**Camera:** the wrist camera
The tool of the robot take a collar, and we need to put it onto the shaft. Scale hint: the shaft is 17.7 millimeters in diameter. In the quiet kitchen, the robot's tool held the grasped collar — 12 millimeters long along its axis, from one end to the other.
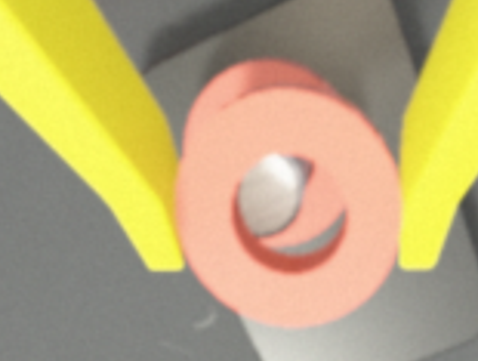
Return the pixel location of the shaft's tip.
(256, 192)

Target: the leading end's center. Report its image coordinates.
(293, 200)

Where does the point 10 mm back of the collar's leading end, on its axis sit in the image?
(290, 213)

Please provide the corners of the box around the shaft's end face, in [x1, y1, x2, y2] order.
[216, 148, 296, 233]

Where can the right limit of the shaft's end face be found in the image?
(296, 192)

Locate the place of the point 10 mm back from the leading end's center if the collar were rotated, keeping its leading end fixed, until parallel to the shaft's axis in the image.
(290, 213)

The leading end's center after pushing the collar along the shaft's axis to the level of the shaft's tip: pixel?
(294, 195)

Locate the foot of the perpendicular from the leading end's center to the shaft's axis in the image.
(254, 197)
